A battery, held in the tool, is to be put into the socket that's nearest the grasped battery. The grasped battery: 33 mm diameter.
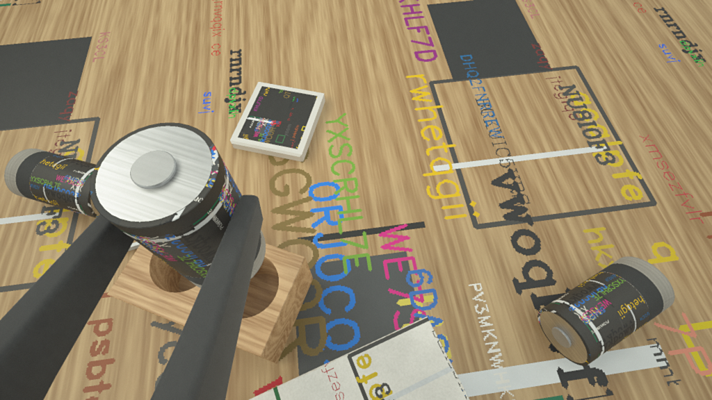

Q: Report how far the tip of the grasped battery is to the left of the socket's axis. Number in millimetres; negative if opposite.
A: -3.2

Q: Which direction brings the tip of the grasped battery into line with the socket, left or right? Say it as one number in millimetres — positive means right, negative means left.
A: -3.2

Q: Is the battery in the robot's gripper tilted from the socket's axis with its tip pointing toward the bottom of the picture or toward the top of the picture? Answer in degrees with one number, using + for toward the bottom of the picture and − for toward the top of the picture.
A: 0

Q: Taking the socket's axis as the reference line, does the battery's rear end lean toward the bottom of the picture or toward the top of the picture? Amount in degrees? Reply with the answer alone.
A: 0°

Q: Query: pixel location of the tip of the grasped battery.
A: x=225, y=251

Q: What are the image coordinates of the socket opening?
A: x=245, y=284

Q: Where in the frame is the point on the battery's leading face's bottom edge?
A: x=218, y=292

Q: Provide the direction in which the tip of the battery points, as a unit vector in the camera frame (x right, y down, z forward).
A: [0.00, 0.47, 0.88]

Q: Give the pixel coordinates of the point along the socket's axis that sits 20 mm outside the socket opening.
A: x=234, y=272

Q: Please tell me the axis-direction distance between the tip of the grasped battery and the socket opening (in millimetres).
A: 44.8 mm

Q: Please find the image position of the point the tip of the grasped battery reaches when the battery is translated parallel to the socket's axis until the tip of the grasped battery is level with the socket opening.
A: x=252, y=282

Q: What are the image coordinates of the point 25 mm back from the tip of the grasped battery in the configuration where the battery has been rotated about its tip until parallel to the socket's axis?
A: x=202, y=227

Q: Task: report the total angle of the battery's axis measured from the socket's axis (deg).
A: 1°
